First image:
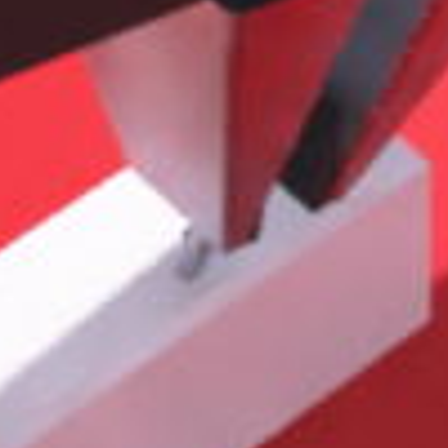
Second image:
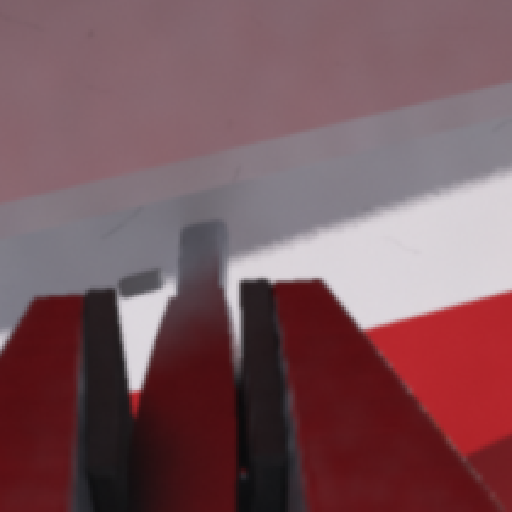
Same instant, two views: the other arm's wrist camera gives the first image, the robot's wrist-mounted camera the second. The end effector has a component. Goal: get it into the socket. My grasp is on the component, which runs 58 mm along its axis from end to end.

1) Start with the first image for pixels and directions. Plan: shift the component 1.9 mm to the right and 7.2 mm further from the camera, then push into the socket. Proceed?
Not yet. Tilt the component's rear end 23° to the left, pivoting on its leading end. Turn it 13° clockwise, as seen from its rear end. Then make that move, and guide it straight in.
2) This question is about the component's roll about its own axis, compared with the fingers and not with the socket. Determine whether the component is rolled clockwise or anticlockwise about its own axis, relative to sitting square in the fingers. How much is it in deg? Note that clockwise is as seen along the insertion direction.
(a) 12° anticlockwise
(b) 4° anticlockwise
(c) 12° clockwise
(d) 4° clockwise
a
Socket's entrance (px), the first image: (196, 231)
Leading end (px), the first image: (187, 272)
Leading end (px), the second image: (205, 234)
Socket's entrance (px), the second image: (142, 283)
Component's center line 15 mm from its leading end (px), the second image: (197, 350)
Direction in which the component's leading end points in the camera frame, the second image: [0.04, -0.68, 0.74]
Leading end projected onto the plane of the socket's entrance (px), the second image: (199, 222)
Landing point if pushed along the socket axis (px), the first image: (189, 278)
